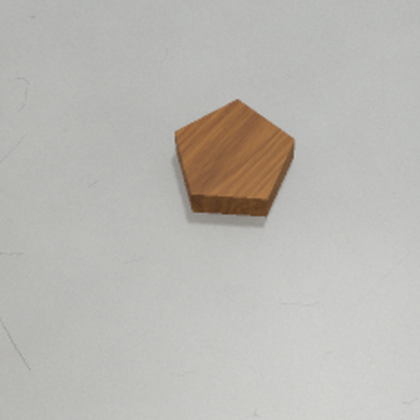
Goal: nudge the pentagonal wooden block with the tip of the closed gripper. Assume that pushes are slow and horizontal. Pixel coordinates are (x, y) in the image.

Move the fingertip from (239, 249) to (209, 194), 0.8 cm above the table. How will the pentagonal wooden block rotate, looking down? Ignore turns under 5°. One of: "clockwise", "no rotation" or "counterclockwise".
clockwise

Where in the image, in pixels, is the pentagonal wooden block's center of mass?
(233, 161)
